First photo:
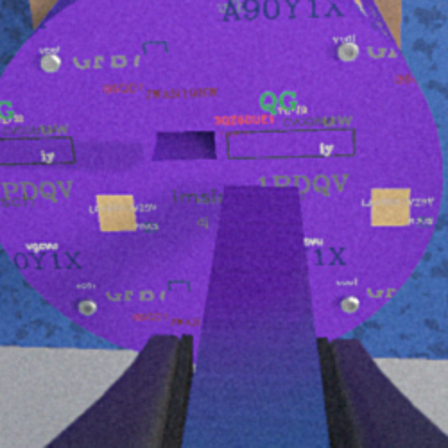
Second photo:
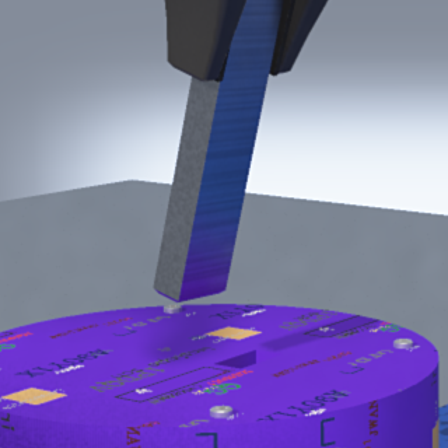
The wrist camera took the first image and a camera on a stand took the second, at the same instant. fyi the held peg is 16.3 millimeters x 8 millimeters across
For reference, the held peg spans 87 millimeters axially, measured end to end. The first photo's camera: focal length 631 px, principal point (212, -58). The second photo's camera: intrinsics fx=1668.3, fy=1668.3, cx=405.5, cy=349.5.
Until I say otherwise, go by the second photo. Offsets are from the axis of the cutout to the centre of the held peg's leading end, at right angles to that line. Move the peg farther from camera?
Yes

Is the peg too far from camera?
No

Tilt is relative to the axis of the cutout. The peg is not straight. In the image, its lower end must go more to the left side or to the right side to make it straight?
right

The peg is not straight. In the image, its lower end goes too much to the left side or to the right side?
left

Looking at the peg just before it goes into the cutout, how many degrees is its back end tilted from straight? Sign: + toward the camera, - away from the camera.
+9°

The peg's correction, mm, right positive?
13.6 mm

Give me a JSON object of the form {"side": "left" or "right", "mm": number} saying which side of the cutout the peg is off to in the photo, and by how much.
{"side": "left", "mm": 13.6}

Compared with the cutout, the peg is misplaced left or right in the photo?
Left
